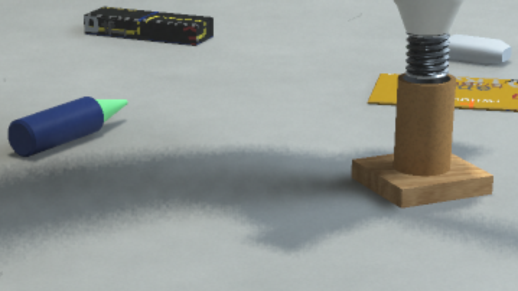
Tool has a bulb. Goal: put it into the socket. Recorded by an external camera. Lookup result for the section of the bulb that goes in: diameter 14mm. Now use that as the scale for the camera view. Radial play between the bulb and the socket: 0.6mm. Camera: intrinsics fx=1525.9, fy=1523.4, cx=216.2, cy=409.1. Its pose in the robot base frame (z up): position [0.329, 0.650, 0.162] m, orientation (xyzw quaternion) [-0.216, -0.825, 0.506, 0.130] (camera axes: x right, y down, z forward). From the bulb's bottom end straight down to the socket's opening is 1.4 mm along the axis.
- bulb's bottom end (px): (426, 74)
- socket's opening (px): (426, 78)
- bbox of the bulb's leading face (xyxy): [405, 68, 448, 79]
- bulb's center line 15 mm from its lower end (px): (428, 26)
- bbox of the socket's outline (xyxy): [403, 72, 450, 84]
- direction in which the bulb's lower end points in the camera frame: [0.03, 0.89, 0.46]
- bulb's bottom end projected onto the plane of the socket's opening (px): (426, 78)
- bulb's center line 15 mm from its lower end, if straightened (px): (429, 26)
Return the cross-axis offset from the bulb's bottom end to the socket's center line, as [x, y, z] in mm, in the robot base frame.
[-0.5, -0.6, 0.0]
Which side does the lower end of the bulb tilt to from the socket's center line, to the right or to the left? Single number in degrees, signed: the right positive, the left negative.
2
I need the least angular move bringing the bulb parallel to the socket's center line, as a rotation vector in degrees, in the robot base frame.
[0, -2, 0]
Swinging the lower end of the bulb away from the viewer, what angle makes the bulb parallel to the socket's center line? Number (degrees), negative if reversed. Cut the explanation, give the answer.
-1
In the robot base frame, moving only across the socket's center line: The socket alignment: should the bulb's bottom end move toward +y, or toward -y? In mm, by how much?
0.6 mm -y
